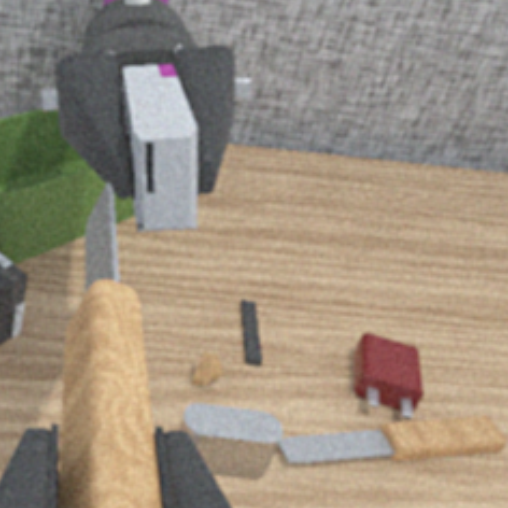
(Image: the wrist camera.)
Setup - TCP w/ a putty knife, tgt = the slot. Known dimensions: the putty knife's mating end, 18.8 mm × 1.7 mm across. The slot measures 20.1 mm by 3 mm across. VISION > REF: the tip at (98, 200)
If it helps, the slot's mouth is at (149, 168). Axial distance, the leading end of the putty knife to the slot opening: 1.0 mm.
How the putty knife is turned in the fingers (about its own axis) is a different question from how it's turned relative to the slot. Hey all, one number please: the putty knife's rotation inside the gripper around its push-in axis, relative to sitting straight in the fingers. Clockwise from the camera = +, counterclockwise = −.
24°
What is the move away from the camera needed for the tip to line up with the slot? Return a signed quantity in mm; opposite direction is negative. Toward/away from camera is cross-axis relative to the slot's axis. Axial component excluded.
-10.1
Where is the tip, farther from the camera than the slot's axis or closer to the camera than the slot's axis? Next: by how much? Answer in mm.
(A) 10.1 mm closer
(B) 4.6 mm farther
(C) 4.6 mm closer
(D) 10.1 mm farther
D
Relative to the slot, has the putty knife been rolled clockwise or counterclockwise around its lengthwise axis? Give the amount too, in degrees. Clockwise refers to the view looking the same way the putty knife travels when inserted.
29 deg clockwise
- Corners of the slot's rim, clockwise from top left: (144, 142), (153, 141), (154, 193), (146, 194)
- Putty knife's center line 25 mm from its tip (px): (99, 232)
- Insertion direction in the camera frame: [0.03, -0.43, 0.90]
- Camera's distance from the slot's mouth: 26.6 cm
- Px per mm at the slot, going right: 2.8
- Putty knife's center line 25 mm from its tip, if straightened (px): (99, 232)
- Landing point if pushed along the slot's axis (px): (98, 199)
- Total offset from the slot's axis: 21.9 mm
